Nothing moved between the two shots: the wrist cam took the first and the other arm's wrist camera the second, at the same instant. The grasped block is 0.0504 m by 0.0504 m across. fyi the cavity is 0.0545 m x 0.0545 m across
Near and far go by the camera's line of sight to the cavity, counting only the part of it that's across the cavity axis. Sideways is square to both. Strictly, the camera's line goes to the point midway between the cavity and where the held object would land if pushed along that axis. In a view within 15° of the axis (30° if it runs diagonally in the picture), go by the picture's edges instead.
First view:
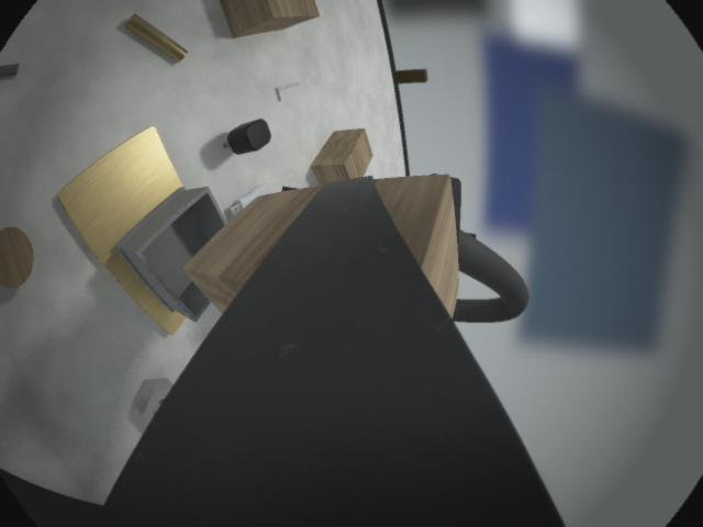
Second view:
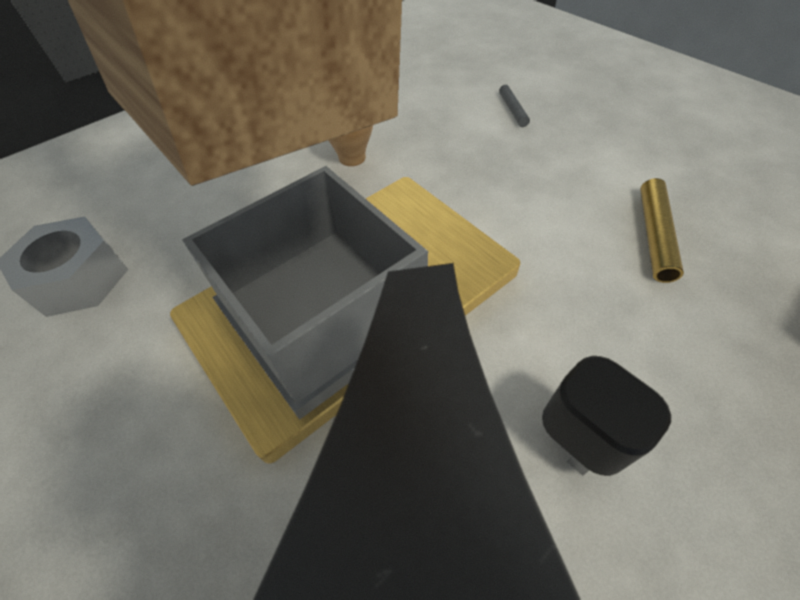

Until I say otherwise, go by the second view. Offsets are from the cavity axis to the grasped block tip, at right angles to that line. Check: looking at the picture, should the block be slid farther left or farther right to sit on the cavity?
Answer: Farther right

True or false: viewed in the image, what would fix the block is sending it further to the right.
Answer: True

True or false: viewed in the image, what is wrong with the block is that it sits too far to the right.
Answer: False

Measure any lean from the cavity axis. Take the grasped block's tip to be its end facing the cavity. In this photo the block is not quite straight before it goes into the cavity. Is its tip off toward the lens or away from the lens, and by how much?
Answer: Toward the lens, 4.7°

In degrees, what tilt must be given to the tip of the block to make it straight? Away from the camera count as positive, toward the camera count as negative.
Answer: +4.7°

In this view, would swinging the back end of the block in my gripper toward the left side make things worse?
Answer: No

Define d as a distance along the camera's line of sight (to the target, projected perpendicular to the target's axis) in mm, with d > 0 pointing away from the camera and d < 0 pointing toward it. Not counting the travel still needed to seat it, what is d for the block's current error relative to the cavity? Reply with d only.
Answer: 1

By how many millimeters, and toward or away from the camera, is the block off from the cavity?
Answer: 1 mm away from the camera.

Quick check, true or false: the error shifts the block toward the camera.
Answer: False
